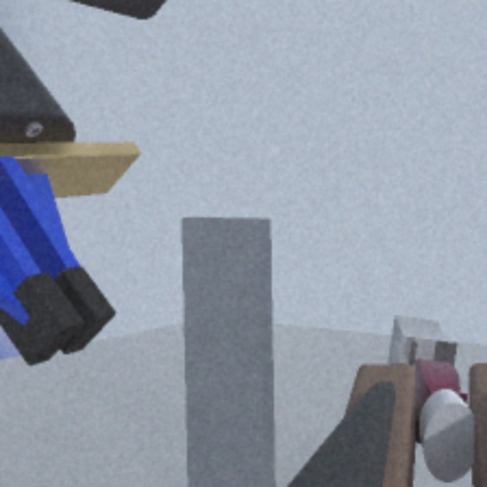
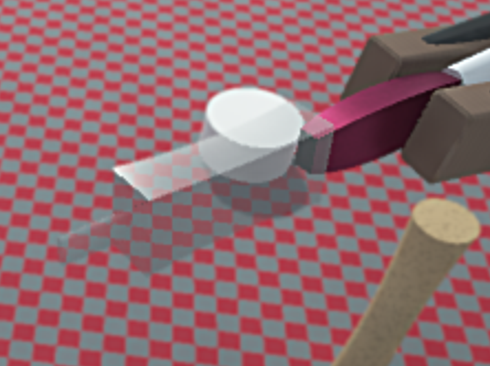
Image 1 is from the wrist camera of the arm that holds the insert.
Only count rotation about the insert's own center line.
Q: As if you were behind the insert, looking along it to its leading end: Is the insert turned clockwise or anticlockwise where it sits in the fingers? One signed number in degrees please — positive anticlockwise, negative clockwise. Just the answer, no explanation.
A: -9
